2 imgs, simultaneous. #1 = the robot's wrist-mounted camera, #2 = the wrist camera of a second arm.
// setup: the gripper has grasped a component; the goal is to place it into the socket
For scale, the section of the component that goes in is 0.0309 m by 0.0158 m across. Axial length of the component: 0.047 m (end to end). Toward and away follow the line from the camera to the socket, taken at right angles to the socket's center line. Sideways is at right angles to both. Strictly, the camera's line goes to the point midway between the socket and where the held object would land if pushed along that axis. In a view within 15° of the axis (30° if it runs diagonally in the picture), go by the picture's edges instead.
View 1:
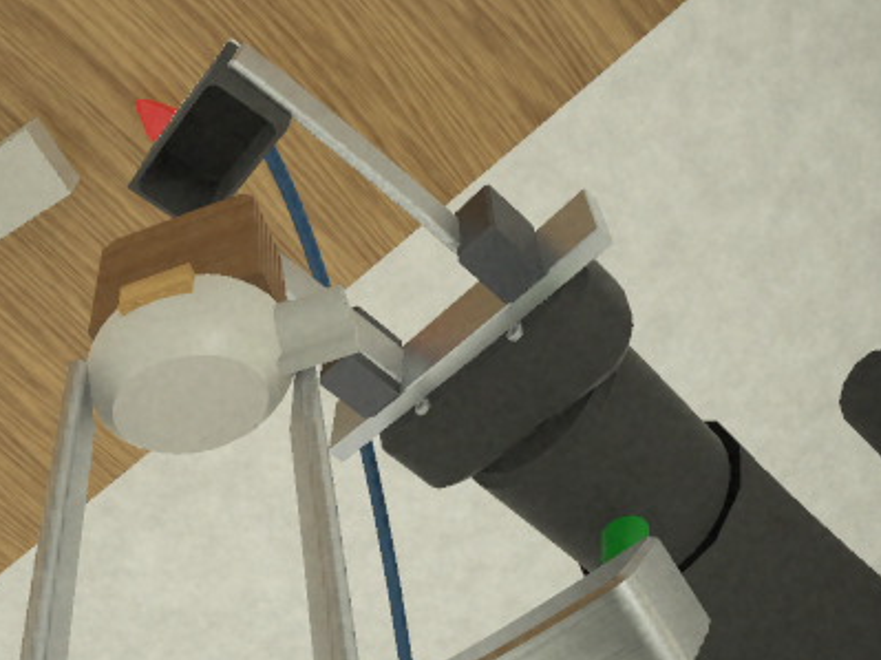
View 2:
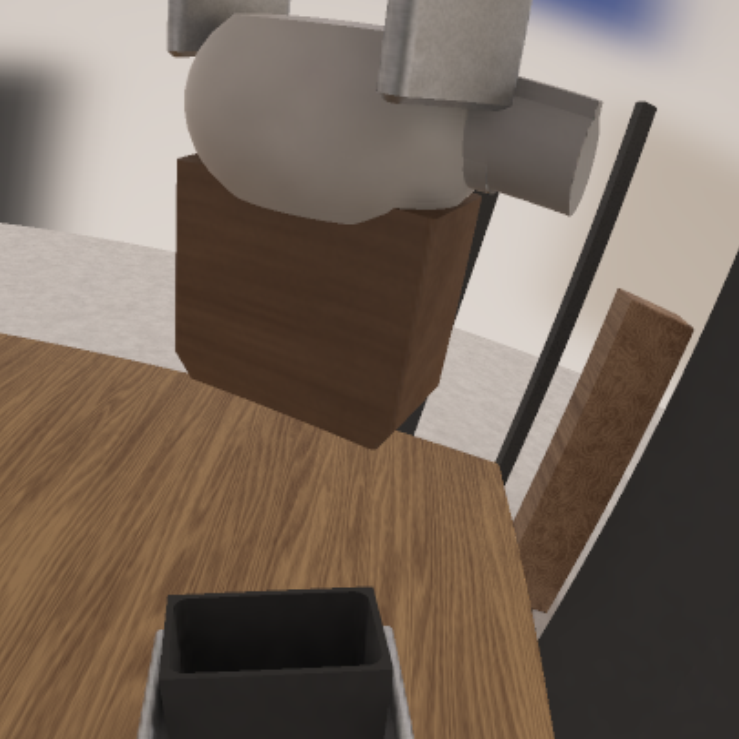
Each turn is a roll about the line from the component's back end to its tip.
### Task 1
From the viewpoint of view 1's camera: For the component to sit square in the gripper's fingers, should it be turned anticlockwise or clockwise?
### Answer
Clockwise

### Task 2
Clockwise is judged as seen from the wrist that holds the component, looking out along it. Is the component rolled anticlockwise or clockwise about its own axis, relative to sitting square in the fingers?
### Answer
Anticlockwise

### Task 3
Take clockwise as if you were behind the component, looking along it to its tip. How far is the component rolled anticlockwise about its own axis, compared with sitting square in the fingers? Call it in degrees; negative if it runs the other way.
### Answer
23

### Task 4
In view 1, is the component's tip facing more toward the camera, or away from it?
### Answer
Away

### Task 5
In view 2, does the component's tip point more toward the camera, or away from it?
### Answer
Away
